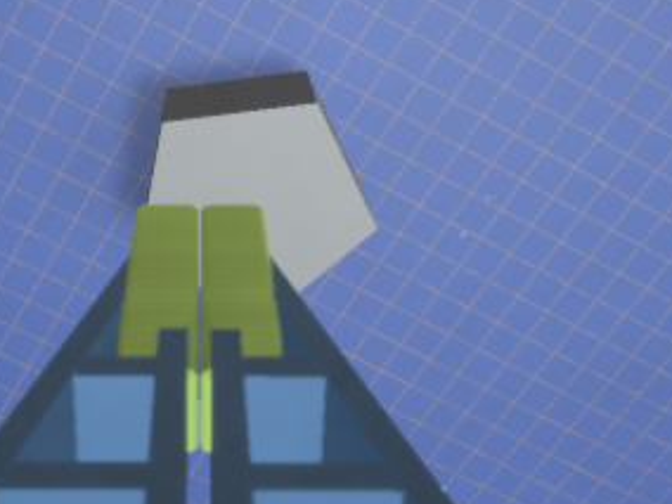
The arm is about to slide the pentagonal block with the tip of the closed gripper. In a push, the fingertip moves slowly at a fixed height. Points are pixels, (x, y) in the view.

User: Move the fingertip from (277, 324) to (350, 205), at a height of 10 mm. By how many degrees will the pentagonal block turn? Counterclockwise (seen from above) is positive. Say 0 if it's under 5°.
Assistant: 13
